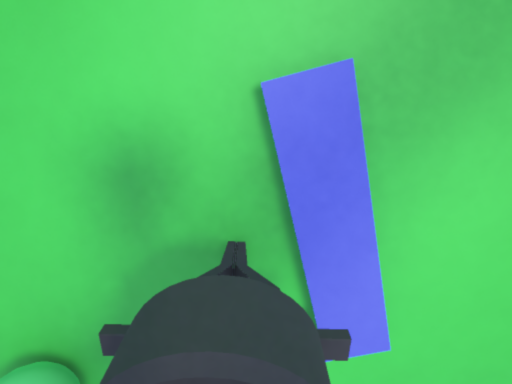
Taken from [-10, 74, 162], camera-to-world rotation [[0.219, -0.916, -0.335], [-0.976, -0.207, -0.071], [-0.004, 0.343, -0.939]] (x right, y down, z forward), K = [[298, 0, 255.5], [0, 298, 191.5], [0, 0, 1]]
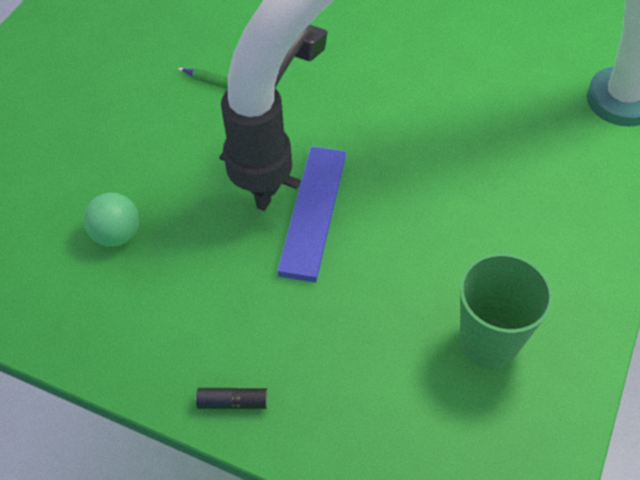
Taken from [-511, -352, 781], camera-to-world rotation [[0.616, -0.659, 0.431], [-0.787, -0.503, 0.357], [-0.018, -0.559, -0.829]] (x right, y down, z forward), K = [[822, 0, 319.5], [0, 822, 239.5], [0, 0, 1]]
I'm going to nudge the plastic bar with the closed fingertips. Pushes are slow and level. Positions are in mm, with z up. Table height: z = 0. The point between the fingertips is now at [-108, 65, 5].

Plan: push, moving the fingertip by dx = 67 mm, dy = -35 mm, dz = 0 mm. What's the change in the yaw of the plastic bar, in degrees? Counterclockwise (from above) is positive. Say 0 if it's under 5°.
-18

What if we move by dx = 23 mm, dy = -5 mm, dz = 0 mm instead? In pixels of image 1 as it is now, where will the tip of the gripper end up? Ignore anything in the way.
[253, 222]

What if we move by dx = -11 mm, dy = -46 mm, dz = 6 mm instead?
[305, 289]

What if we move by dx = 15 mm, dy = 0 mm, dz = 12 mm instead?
[240, 242]

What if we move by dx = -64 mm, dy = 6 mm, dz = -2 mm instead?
[210, 329]
